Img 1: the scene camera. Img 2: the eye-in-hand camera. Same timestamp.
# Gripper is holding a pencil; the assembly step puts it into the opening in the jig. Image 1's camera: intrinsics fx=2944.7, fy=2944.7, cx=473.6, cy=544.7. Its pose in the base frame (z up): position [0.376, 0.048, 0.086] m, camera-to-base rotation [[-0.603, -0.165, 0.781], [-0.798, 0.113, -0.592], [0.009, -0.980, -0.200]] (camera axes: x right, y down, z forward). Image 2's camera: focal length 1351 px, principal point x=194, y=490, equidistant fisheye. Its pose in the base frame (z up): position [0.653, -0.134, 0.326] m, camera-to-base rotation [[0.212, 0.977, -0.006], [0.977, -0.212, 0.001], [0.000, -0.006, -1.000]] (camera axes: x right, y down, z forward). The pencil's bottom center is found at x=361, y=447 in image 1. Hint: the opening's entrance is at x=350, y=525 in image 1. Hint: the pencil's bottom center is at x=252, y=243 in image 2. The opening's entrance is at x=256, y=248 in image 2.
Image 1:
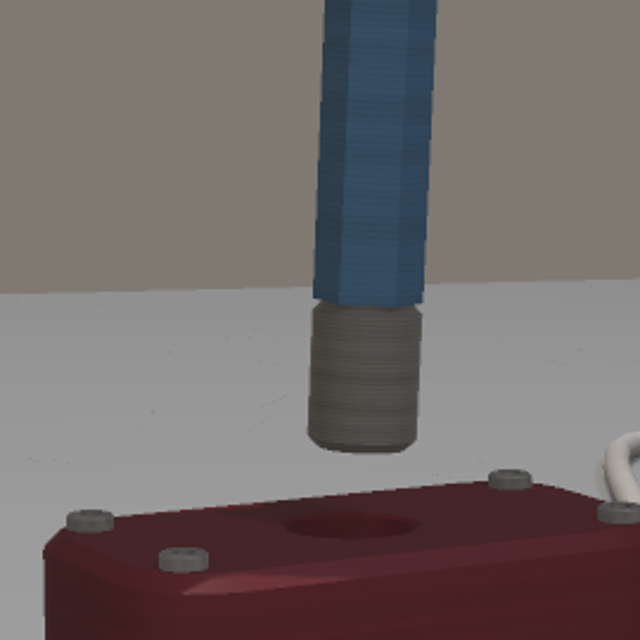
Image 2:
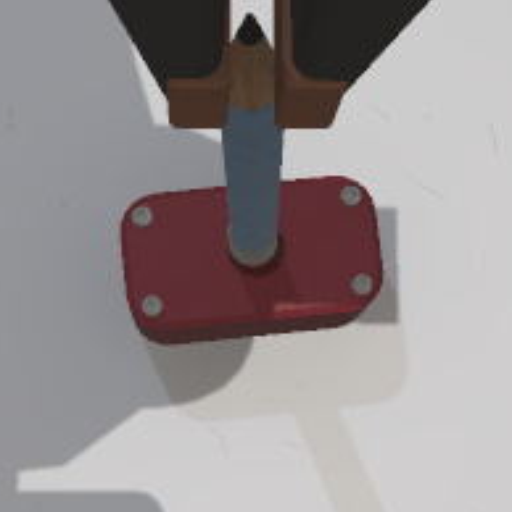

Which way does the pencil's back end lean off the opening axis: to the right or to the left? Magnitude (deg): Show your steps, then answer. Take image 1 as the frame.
Bottom at x=361, y=447
30 mm back along its center line: x=375, y=128
If it were straight, that would be at x=361, y=128
The difference has a component of 13.5 px to the right
At about 10.75 px/mm, that's 13.5 / 10.75 = 1.3 mm
Its back end leans asin(1.3 / 30) = 2° that way, so its bottom points to the left
So: 2° right
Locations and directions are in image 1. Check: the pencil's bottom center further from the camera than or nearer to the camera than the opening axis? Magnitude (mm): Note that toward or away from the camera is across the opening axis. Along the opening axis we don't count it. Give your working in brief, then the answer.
Bottom at x=361, y=447, opening at x=350, y=525
Gap along the axis ≈ 7.4 mm
Pushed straight in, it lands at x=361, y=523
Its miss has a component of 1.4 px further from the camera
Scale that way ≈ 2.02 px/mm
Offset = 1.4 / 2.02 = 0.7 mm
So: 0.7 mm further
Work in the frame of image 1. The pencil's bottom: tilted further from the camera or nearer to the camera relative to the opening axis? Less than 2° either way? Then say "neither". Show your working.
If it were straight, the pencil would be seen about 80° from end-on
It's seen about 81° from end-on
Its back end leans 81 - 80 = 1° further from the camera, so its bottom points nearer to the camera
So: neither
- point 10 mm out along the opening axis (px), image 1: x=350, y=421
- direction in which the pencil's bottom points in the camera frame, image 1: [-0.05, 0.98, 0.18]
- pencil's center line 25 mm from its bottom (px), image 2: x=252, y=219
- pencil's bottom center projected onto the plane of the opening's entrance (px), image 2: x=251, y=249
